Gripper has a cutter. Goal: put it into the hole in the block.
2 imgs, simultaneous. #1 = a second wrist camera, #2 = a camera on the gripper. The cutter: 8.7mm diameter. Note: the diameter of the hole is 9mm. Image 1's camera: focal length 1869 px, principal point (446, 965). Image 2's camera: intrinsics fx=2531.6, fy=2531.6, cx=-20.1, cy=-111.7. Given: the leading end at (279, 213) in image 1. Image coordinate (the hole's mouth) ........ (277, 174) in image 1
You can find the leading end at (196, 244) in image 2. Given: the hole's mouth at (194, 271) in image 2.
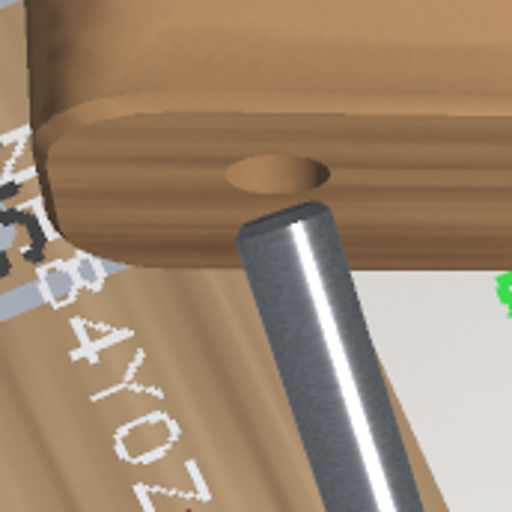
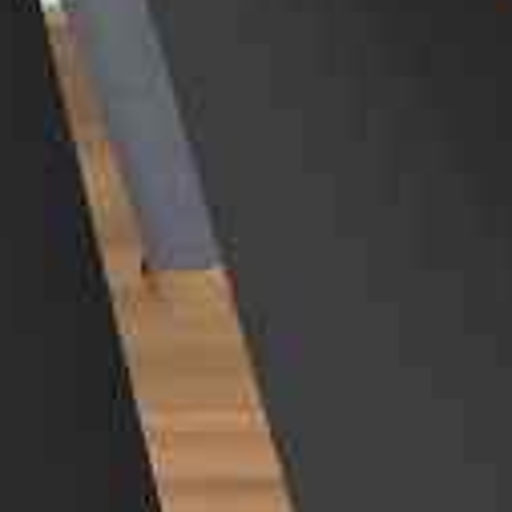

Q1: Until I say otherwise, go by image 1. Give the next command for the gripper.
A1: Swing the cutter's tail end 16.6° to the left and 23.0° toward the viewer, pivoting on its leading end. Move the cutter 1.0 mm toward the viewer. Then push it straight in.

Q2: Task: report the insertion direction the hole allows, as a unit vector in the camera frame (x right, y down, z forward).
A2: [-0.04, -1.00, -0.05]

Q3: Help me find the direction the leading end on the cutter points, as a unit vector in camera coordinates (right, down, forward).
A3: [-0.29, -0.85, -0.44]

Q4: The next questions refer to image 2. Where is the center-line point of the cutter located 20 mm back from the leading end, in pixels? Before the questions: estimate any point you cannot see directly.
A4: (136, 59)

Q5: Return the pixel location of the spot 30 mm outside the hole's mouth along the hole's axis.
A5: (236, 79)

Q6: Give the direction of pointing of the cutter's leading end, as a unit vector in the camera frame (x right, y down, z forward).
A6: [0.28, 0.82, 0.50]

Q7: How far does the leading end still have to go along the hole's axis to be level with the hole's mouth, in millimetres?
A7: 2.9 mm

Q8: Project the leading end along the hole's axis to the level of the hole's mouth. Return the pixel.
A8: (192, 261)

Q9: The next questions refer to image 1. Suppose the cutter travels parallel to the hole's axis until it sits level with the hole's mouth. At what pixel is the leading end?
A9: (277, 179)

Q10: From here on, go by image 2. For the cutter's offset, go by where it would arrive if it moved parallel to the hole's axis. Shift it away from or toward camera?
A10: Toward
